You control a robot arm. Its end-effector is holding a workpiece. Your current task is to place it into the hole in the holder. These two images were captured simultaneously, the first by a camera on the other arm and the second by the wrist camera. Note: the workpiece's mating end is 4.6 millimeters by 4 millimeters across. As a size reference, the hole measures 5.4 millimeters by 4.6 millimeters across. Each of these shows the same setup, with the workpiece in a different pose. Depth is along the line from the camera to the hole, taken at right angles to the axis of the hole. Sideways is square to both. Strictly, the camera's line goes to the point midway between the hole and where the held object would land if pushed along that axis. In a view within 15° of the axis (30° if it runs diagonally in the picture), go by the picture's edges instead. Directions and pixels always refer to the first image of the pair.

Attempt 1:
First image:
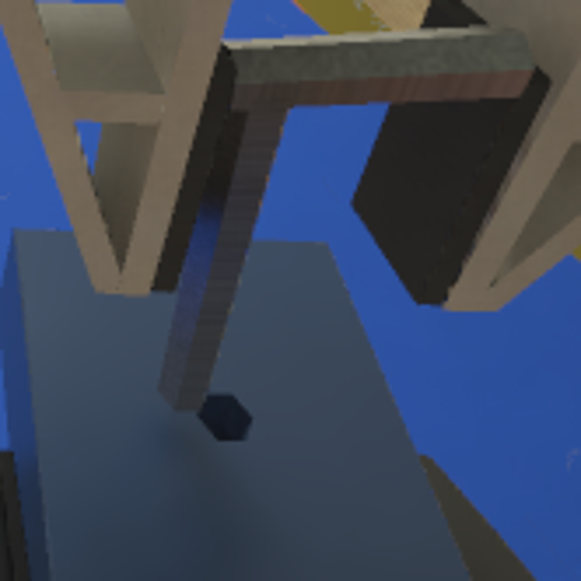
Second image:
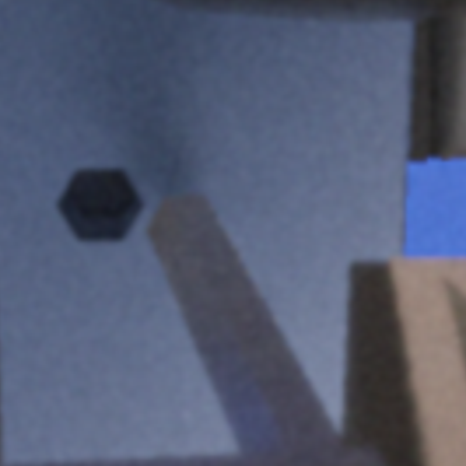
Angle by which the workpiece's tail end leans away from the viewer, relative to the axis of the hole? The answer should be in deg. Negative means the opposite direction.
-5
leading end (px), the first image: x=182, y=391

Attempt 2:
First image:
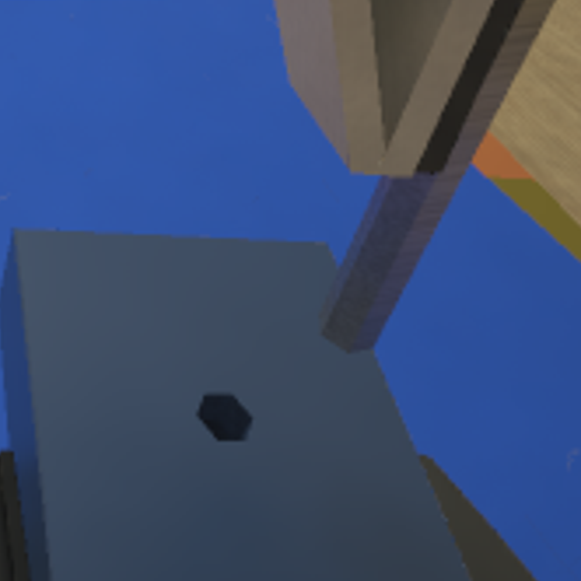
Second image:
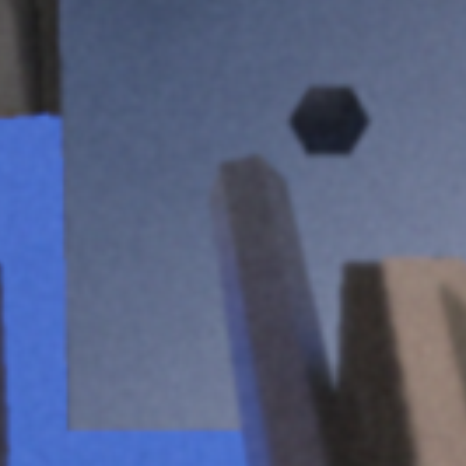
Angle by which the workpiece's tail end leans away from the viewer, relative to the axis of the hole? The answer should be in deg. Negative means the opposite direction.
2
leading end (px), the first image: x=344, y=332

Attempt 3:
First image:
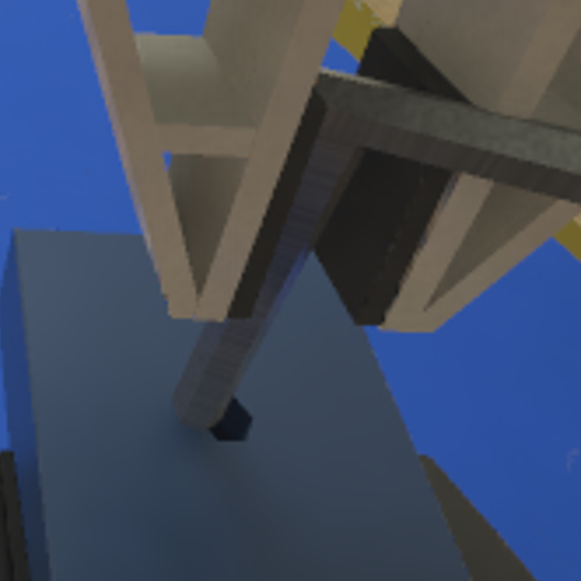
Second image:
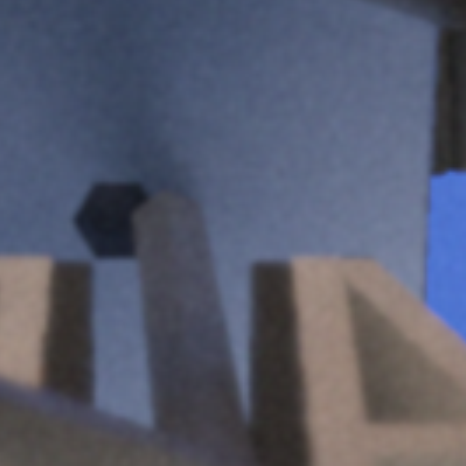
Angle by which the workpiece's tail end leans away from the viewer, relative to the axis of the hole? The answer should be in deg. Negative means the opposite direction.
-1
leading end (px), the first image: x=195, y=410

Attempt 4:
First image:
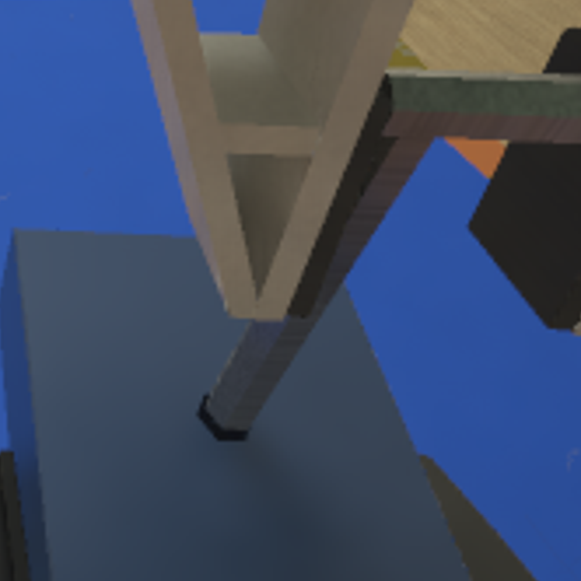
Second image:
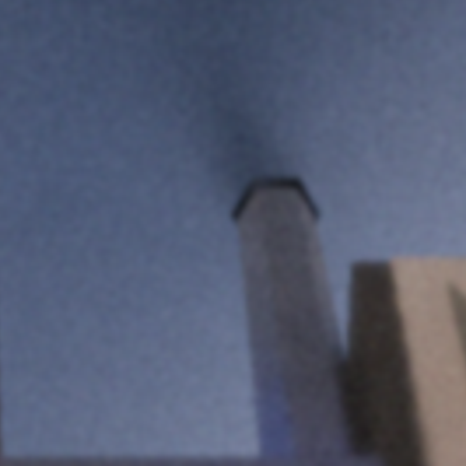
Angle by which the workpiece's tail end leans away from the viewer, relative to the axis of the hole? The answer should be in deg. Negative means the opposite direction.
0
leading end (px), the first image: x=228, y=410
